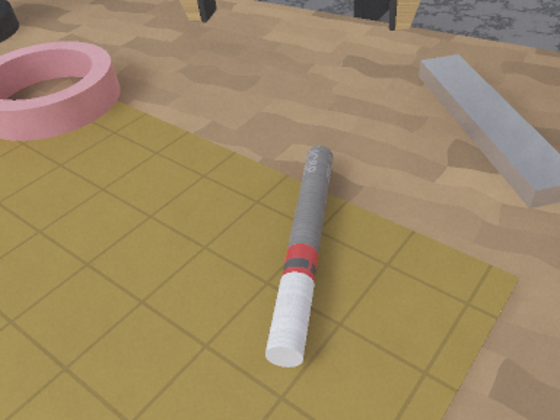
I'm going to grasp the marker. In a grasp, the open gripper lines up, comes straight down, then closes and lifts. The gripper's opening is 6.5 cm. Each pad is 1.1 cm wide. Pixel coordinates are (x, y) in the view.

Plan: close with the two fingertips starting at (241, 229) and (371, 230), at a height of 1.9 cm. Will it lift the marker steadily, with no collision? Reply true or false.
false
